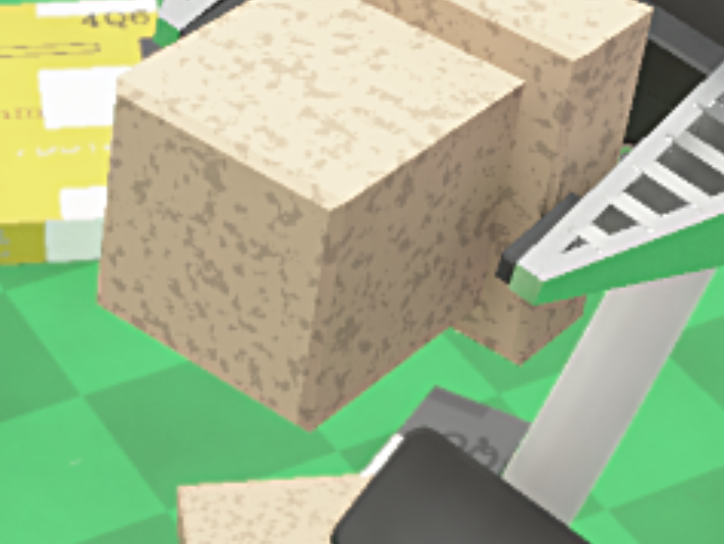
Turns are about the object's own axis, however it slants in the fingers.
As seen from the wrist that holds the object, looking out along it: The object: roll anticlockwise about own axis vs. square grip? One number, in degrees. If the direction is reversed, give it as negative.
-8.9
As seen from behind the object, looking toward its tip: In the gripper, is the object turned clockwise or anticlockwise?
Clockwise
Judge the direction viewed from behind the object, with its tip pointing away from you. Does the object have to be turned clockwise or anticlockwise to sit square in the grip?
Anticlockwise
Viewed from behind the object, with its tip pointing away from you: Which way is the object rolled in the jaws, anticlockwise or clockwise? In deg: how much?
Clockwise, 8.9 deg
